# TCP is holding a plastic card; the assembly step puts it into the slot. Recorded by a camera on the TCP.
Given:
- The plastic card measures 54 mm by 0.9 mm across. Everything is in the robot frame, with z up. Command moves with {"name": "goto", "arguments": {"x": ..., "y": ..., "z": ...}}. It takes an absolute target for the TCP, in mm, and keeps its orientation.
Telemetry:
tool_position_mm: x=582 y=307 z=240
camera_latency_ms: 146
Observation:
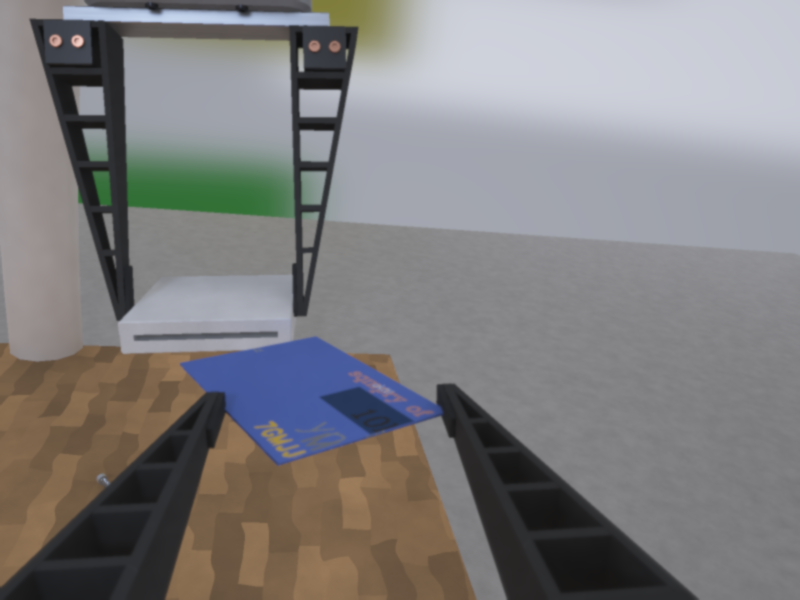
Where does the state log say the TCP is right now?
x=582 y=307 z=240
